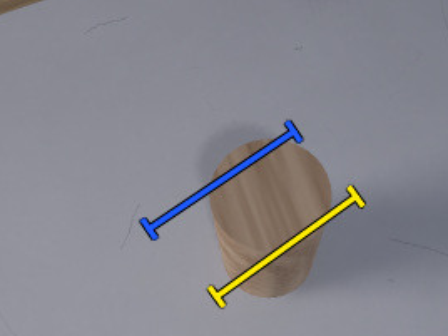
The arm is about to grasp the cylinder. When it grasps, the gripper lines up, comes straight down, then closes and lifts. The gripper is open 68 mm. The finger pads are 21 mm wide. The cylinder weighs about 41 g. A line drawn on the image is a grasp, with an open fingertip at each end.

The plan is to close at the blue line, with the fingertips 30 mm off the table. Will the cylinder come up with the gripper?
No.
